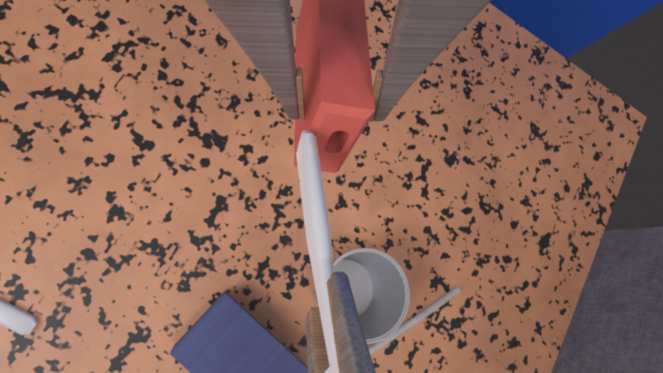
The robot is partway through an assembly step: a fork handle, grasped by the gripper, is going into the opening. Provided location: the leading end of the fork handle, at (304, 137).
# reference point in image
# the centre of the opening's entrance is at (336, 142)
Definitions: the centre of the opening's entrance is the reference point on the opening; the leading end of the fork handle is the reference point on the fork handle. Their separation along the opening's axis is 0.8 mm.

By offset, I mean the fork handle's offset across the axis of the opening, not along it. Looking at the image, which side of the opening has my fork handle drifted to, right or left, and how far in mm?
Left, 11.7 mm
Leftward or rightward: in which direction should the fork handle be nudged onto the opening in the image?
Rightward
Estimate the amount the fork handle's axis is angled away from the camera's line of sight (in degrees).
48 degrees
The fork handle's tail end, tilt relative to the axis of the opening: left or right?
right
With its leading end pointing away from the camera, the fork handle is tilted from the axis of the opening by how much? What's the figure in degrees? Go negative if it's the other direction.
+7
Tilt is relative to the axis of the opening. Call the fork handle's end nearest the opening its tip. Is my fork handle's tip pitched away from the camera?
Yes.
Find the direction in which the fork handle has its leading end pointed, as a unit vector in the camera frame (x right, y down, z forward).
[-0.14, -0.81, 0.57]
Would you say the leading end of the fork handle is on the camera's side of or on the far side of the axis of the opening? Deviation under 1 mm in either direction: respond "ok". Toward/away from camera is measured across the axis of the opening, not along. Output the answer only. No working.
camera's side
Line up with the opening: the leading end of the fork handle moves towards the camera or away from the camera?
away
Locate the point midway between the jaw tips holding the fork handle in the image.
(324, 294)
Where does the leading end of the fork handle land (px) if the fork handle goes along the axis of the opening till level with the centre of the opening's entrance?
(304, 136)
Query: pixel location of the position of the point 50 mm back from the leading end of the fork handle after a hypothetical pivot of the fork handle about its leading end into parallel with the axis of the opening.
(304, 271)
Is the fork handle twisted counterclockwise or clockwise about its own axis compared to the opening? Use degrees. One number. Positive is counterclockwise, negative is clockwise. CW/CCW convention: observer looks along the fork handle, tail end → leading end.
+1
